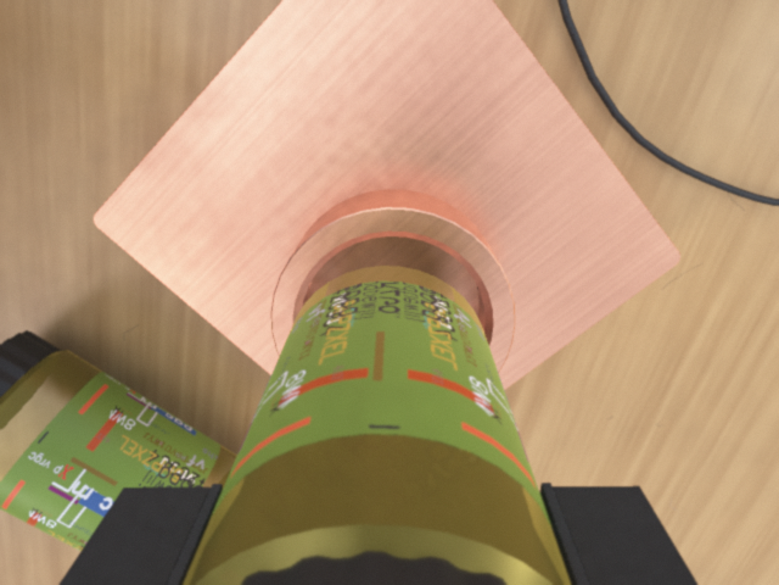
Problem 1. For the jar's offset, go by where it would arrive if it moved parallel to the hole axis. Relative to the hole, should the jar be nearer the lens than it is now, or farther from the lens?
Nearer
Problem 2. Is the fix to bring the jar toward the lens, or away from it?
Toward the lens, 1.3 mm.
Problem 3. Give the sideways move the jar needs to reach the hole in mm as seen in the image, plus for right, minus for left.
+1.3 mm
